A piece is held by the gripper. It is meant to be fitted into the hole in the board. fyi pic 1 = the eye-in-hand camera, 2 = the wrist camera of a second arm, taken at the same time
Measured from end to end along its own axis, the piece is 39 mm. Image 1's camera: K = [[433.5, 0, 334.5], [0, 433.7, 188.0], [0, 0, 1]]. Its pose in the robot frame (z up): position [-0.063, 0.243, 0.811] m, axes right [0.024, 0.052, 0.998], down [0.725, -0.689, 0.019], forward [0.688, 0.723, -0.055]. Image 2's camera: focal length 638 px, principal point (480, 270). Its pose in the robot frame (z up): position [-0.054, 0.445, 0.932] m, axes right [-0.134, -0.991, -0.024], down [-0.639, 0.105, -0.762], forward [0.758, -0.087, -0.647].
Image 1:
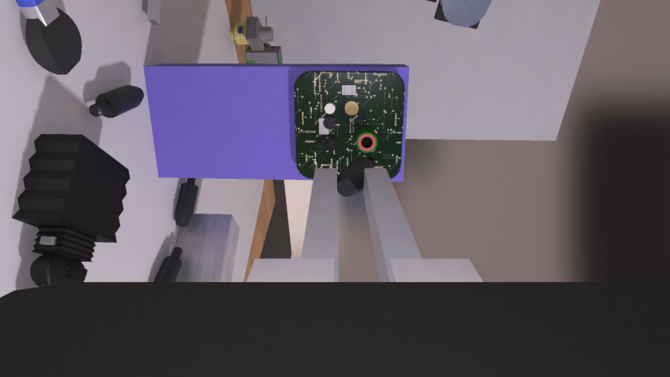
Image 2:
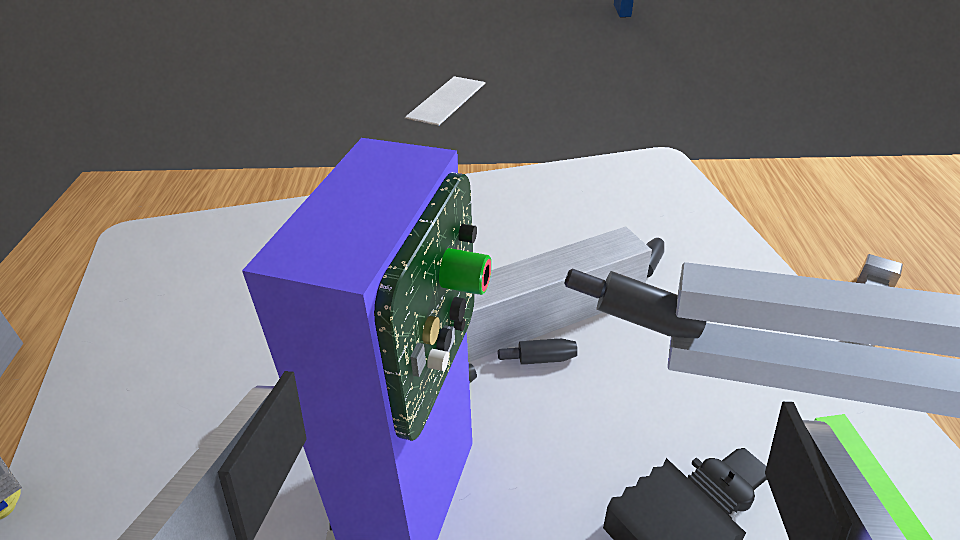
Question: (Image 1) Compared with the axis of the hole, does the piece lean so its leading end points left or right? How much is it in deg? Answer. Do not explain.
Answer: right, 14°

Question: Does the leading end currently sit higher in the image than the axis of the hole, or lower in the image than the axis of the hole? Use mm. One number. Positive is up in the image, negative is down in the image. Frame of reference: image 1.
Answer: -6

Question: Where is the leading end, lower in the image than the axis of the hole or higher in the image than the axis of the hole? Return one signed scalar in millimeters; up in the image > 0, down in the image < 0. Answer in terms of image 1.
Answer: -6

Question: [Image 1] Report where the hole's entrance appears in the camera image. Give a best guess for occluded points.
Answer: (366, 142)

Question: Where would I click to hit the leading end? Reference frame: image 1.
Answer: (366, 163)

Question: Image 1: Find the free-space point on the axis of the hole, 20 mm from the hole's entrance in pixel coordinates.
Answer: (367, 151)

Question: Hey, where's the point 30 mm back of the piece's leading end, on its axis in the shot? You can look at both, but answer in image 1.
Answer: (351, 181)

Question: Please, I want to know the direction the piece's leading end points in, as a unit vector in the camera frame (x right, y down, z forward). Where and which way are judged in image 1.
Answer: [0.29, -0.31, 0.90]

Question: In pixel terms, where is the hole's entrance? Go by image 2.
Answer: (486, 275)

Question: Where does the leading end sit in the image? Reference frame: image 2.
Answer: (566, 276)

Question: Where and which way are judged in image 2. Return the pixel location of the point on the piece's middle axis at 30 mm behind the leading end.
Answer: (669, 314)

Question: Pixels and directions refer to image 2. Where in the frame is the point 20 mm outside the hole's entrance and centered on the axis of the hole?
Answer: (556, 288)

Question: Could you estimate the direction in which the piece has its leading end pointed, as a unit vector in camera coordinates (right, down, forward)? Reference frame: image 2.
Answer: [-0.94, -0.34, 0.08]

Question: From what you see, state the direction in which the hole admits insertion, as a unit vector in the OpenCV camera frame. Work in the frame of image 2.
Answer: [-0.96, -0.17, 0.24]

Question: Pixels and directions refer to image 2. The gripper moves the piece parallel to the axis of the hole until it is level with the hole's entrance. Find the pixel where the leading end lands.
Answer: (491, 263)

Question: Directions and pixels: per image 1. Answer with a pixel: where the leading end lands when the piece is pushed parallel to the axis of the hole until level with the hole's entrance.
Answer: (366, 152)

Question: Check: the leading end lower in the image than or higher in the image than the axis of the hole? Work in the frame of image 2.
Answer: higher

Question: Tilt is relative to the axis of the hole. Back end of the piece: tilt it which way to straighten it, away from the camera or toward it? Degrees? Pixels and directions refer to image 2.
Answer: Toward the camera, 9°

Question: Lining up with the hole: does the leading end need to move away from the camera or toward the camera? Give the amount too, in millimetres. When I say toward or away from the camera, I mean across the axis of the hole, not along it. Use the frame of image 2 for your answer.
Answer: toward, 4 mm

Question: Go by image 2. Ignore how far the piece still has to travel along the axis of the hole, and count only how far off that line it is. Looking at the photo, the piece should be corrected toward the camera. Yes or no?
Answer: Yes
